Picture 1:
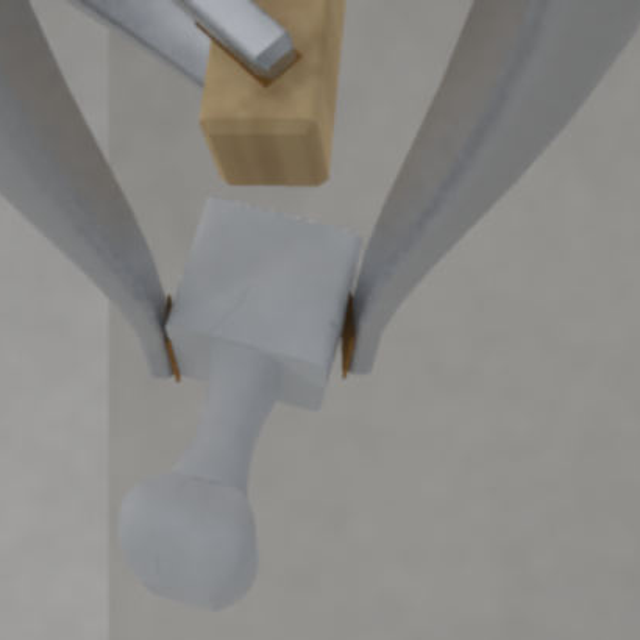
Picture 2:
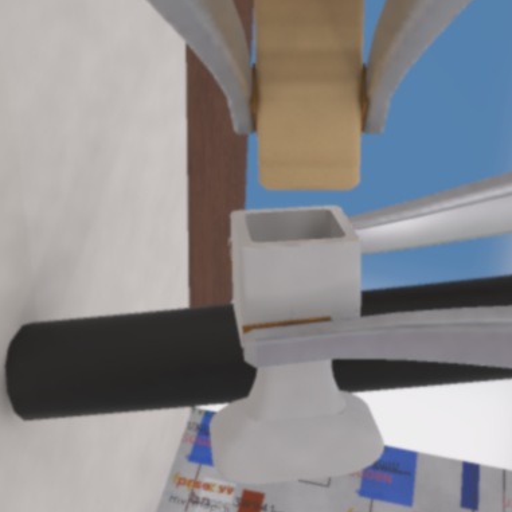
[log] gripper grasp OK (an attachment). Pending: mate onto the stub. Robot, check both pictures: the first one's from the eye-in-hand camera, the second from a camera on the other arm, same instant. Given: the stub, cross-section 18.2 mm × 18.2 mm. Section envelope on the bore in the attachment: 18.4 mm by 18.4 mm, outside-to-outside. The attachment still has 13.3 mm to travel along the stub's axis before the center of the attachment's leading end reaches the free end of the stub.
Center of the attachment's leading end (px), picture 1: [284, 248]
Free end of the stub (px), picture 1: [265, 161]
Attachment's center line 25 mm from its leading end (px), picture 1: [239, 397]
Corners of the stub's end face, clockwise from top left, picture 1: [208, 134], [306, 134], [317, 186], [228, 185]
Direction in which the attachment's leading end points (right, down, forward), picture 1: [0.26, -0.93, 0.26]
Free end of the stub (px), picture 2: [309, 172]
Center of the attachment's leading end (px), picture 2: [293, 224]
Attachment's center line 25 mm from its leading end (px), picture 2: [294, 338]
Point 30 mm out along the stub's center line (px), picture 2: [309, 305]
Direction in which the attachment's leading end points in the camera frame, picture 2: [-0.01, -0.96, -0.28]
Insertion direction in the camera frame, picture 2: [0.00, -0.90, -0.44]
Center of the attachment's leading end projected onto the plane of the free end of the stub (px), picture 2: [292, 164]
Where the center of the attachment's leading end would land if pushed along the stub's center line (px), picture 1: [292, 172]
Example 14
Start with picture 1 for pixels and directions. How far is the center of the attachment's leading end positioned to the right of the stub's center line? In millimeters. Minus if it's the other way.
4.5
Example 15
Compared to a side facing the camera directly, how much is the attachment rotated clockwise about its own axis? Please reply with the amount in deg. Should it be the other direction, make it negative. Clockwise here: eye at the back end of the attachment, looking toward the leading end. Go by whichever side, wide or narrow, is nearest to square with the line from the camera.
-7
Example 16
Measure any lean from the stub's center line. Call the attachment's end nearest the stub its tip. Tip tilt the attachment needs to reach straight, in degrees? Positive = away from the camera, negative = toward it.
+2°
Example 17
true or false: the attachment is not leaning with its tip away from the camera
true
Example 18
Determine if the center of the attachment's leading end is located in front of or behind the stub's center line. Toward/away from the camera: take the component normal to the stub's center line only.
Behind
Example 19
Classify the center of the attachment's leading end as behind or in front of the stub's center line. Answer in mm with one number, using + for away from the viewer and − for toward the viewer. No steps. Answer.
2.3
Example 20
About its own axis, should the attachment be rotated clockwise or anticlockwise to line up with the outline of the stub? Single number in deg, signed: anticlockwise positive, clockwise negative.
9
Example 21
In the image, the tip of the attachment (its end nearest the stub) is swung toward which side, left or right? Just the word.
right
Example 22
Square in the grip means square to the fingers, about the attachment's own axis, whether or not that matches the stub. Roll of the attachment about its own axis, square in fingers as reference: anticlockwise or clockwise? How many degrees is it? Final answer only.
0°
